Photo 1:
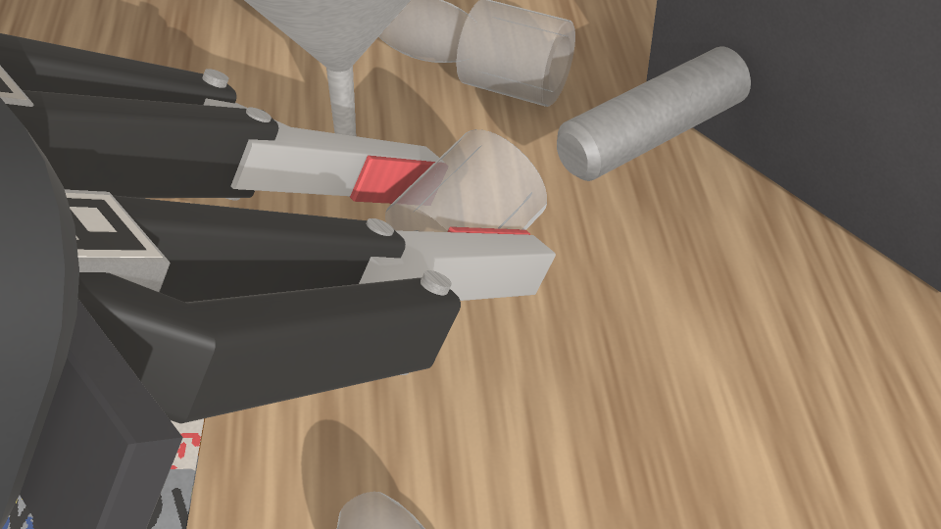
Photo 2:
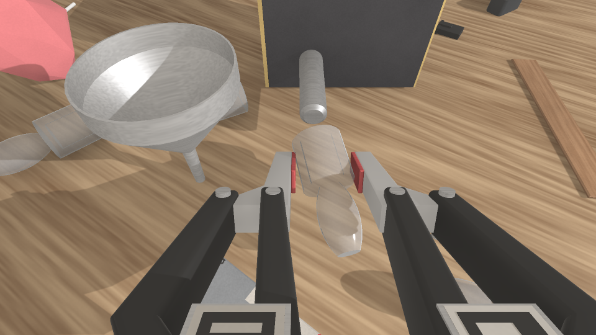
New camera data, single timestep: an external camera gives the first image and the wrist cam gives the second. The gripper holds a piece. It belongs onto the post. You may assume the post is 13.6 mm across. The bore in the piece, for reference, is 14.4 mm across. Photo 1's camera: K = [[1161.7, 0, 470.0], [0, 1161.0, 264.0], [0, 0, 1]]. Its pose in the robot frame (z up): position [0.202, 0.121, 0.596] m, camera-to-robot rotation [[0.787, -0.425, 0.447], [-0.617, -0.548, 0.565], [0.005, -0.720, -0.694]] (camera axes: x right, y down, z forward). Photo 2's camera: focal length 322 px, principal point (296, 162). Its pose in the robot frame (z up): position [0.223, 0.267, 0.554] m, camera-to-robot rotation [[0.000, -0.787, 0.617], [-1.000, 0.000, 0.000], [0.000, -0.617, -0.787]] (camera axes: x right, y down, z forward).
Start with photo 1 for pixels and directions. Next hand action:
Swing the piece's back end 16° toward the top of the picture, pivoting on its leading end. Shift the piece 3.0 mm toward the bottom of the picture and 3.7 mm to the far side. Then push it straight on.
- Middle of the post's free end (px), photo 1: (572, 154)
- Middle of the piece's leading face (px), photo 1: (503, 173)
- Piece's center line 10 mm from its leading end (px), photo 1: (472, 204)
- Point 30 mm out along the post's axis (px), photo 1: (458, 212)
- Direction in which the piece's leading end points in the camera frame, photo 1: [0.63, -0.65, 0.43]
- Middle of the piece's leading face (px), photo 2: (315, 139)
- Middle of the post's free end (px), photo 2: (313, 117)
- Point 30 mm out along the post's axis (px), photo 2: (315, 165)
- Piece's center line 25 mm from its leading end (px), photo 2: (330, 189)
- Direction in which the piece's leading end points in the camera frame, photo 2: [-0.21, -0.86, 0.46]
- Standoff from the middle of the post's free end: 18.9 mm
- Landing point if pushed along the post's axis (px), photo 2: (314, 109)
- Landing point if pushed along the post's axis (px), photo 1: (574, 137)
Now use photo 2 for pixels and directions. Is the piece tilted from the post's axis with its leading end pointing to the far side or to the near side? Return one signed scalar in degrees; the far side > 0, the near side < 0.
-11
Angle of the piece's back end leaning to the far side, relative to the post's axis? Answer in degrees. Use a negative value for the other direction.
11
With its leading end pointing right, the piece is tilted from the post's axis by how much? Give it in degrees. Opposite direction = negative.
-11
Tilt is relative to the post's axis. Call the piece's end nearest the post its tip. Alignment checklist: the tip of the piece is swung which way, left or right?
left
